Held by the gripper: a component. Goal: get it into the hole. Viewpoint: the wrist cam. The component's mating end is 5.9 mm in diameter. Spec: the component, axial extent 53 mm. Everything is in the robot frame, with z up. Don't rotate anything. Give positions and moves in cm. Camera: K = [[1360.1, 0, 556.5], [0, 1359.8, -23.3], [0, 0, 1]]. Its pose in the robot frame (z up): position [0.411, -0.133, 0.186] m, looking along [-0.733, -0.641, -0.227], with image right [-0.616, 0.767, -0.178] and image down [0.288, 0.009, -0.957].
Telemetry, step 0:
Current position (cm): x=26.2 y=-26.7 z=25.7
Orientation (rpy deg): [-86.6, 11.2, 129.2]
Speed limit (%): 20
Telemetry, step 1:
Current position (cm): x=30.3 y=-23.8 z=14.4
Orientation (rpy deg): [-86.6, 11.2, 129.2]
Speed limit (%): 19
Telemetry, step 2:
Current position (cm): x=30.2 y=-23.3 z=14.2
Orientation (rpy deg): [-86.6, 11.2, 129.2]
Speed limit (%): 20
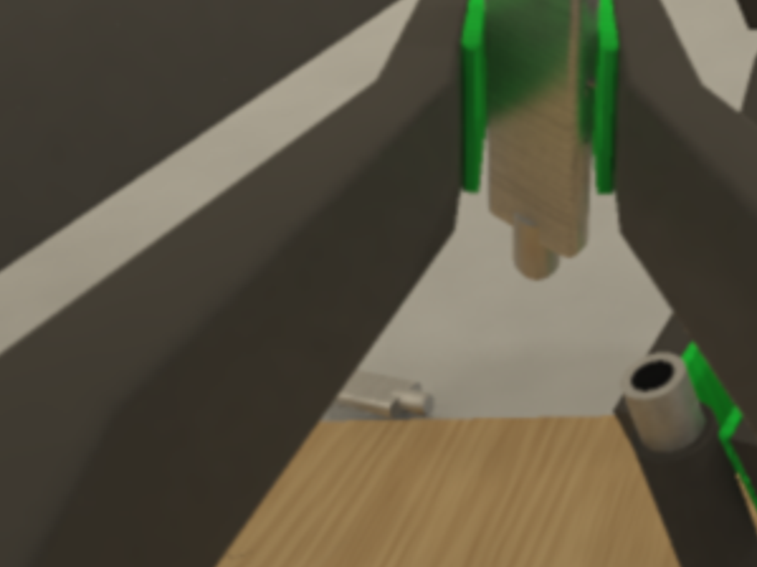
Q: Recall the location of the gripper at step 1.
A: x=30.3 y=-23.8 z=14.4
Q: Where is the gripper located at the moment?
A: x=30.2 y=-23.3 z=14.2
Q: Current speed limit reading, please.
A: 20%
